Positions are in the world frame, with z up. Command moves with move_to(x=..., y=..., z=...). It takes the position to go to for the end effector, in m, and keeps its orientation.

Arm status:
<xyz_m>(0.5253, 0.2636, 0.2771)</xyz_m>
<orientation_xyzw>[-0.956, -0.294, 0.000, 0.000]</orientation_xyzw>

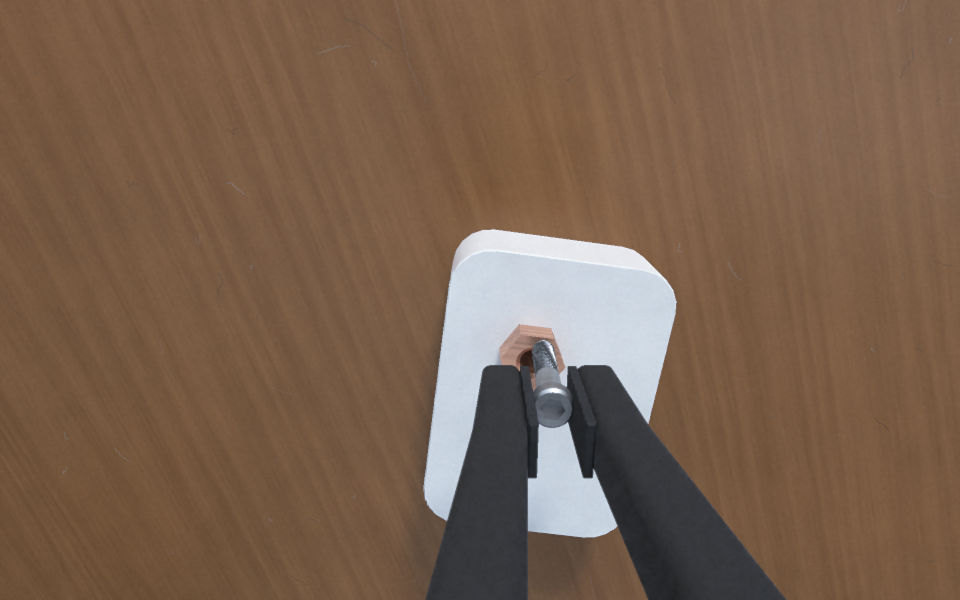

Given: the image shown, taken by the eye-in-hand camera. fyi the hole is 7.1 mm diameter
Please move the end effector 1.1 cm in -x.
move_to(x=0.5143, y=0.2636, z=0.2771)
